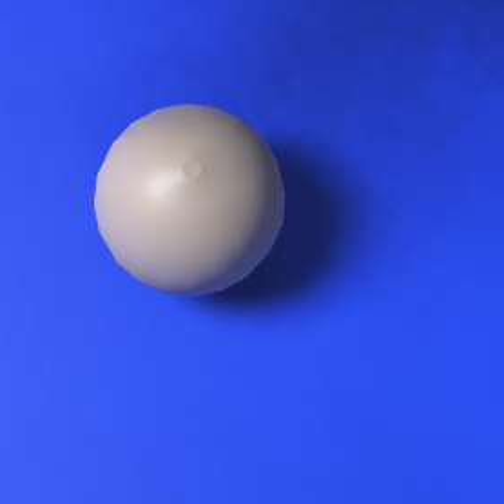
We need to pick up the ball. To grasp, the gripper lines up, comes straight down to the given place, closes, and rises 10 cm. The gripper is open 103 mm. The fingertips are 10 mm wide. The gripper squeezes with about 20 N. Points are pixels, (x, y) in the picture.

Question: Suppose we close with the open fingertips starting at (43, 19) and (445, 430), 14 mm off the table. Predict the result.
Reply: It's held firmly, and lifts cleanly.
